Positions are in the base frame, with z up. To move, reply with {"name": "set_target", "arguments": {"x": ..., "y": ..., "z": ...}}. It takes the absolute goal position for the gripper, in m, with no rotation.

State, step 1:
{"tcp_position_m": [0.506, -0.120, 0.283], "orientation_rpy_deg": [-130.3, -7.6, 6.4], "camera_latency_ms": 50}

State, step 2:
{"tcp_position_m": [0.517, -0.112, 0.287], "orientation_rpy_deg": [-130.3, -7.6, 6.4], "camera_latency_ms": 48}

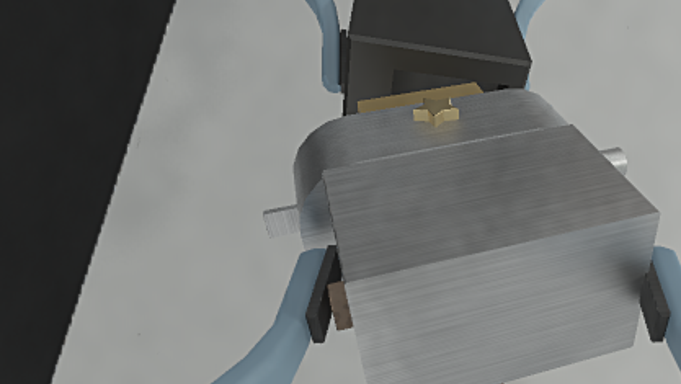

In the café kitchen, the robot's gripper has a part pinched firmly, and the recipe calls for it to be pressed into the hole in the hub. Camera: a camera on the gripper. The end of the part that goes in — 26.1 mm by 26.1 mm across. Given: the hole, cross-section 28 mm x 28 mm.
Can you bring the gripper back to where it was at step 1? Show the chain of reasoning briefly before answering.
Now at [0.517, -0.112, 0.287]
Move by [-0.011, -0.008, -0.004]
x: 0.517 - 0.011 = 0.506
y: -0.112 - 0.008 = -0.120
z: 0.287 - 0.004 = 0.283
Answer: {"name": "set_target", "arguments": {"x": 0.506, "y": -0.120, "z": 0.283}}
